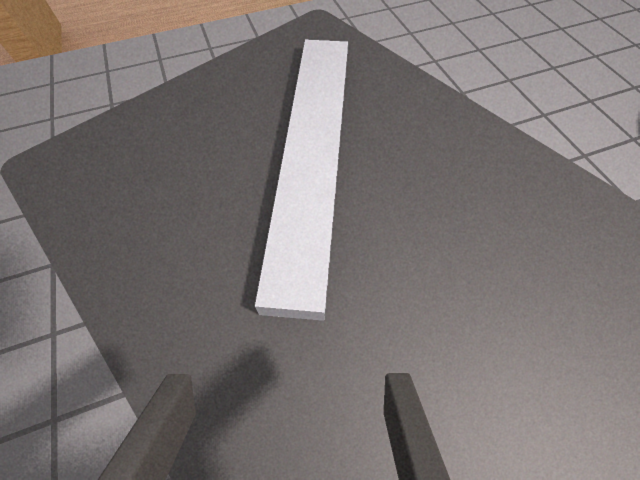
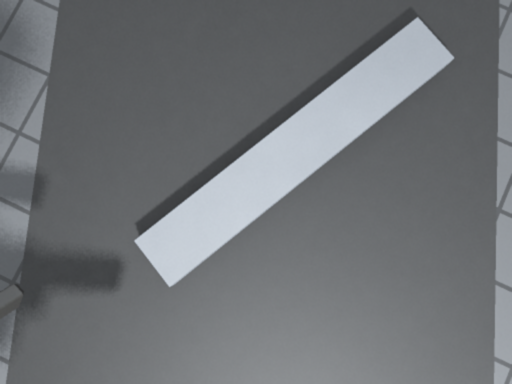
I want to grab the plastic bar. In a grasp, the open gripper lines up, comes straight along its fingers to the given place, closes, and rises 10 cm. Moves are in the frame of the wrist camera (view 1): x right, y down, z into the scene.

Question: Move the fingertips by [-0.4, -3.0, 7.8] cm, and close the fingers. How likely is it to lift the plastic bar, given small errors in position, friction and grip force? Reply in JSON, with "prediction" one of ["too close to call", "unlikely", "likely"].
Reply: {"prediction": "too close to call"}

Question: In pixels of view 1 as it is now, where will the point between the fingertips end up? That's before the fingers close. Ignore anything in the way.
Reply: [294, 269]

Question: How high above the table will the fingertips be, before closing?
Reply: 1.5 cm

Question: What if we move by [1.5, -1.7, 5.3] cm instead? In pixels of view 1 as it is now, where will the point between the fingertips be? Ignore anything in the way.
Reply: [332, 303]

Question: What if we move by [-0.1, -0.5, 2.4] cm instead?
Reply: [293, 348]

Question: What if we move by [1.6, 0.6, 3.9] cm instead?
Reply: [337, 365]

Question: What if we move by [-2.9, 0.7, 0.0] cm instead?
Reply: [192, 414]

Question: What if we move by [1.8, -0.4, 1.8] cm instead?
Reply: [344, 358]

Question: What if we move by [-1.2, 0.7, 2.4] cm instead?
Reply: [261, 382]

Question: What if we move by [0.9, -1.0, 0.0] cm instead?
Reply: [318, 359]
